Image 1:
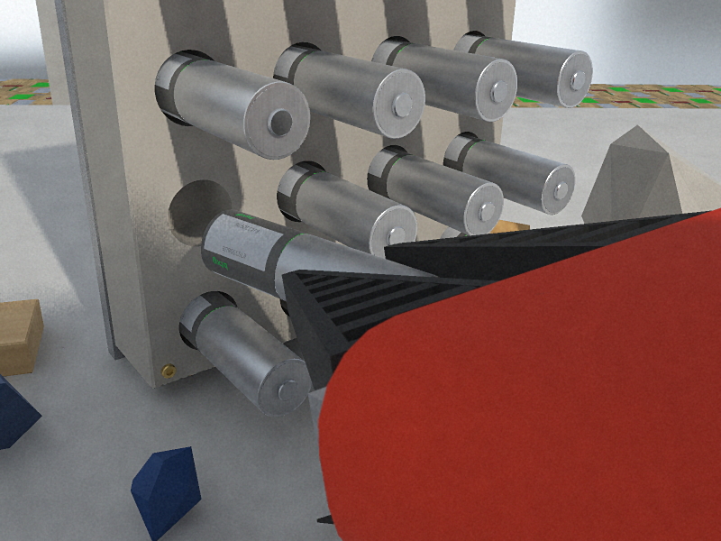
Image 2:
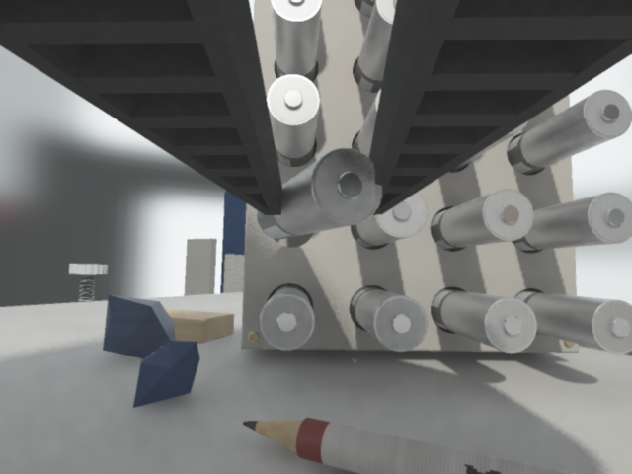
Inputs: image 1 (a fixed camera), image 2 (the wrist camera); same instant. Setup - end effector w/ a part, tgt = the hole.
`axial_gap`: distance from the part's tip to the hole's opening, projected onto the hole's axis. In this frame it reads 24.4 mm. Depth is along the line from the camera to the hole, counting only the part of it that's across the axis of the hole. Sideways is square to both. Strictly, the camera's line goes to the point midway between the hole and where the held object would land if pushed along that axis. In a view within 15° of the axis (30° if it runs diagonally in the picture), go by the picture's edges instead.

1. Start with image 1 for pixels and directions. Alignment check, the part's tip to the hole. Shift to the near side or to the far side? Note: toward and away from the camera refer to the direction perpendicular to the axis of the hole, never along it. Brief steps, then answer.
Tip at [224, 241], hole at [200, 213]
Gap along the axis ≈ 24.4 mm
Pushed straight in, it lands at [186, 215]
Its miss has a component of 10.5 px to the near side
Scale that way ≈ 2.92 px/mm
Offset = 10.5 / 2.92 = 3.6 mm
Final answer: far side

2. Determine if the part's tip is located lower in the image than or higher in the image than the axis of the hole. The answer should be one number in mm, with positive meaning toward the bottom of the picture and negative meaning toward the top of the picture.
2.8

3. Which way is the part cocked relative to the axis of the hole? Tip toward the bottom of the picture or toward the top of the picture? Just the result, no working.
down

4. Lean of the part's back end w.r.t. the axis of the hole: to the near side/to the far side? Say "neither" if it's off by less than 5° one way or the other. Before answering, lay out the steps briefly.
If it were straight, the part would be seen about 34° from end-on
It's seen about 48° from end-on
Its back end leans 48 - 34 = 14° to the far side, so its tip points to the near side
Final answer: far side
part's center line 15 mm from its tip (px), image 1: [264, 255]
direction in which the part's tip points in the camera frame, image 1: [-0.81, -0.28, 0.51]
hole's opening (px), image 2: [292, 224]
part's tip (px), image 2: [279, 216]
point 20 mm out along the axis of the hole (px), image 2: [291, 218]
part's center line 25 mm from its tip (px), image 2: [298, 207]
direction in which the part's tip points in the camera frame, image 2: [-0.34, 0.06, 0.94]
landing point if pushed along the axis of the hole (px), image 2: [282, 223]
